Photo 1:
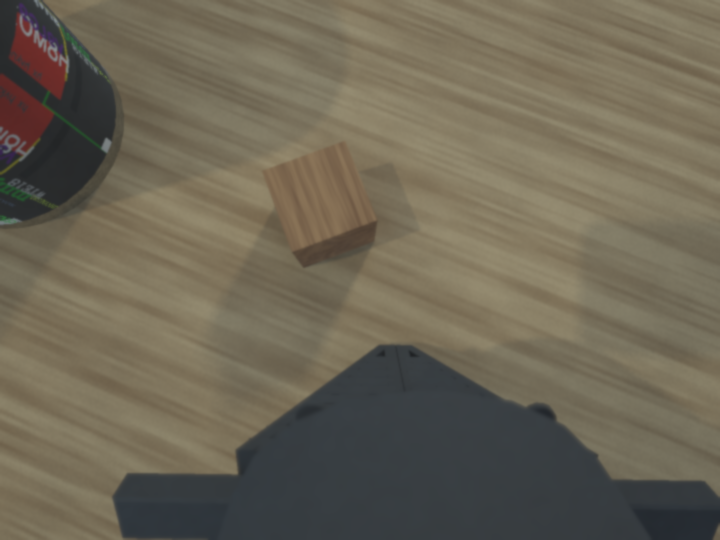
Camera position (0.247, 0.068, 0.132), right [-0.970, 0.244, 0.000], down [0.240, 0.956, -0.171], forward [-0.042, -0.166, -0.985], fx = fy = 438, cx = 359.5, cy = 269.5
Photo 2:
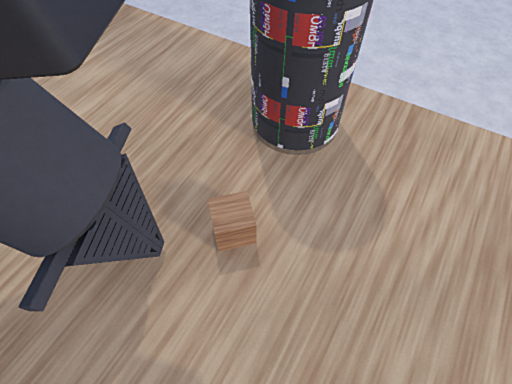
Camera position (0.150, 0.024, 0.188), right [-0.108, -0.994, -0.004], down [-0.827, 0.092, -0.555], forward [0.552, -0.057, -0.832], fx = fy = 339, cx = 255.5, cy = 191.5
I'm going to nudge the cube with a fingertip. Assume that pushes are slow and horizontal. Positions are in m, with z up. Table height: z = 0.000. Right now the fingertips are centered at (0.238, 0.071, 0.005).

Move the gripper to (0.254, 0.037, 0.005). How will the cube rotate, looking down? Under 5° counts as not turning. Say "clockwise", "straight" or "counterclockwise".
clockwise

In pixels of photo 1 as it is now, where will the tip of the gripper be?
(311, 249)

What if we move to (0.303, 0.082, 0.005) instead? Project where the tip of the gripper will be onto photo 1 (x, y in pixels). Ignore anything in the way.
(176, 449)

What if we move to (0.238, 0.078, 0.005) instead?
(400, 372)

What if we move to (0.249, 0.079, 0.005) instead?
(362, 385)
